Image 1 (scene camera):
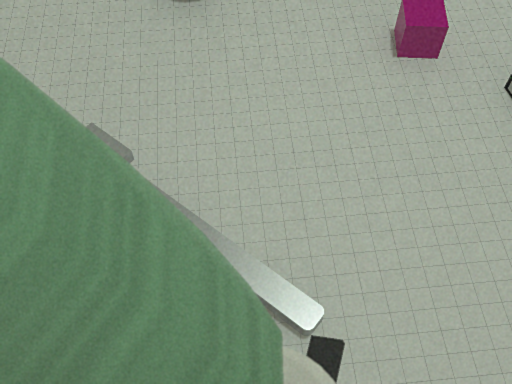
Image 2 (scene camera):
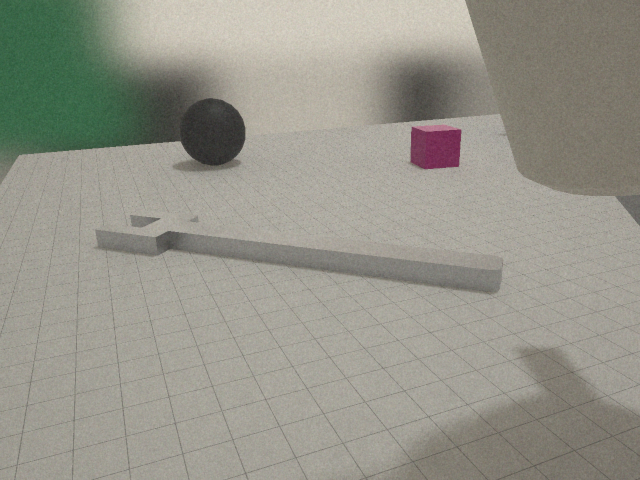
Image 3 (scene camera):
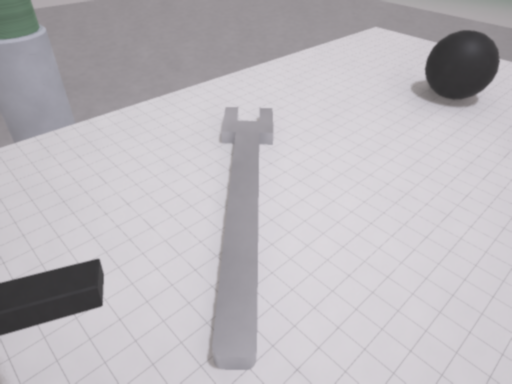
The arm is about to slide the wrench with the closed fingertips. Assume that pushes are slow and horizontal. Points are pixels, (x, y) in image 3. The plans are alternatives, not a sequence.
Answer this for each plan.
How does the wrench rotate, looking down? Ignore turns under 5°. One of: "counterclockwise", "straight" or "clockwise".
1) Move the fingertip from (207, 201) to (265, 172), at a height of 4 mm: straight
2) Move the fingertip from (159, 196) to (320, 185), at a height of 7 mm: counterclockwise
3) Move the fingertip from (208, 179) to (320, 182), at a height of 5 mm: clockwise
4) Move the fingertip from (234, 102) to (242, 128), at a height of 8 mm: straight
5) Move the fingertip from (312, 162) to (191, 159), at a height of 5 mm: counterclockwise
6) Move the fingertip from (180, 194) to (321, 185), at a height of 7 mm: counterclockwise
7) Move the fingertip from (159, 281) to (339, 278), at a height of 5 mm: counterclockwise
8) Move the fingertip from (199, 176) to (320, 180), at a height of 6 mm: clockwise
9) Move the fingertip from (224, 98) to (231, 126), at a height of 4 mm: straight
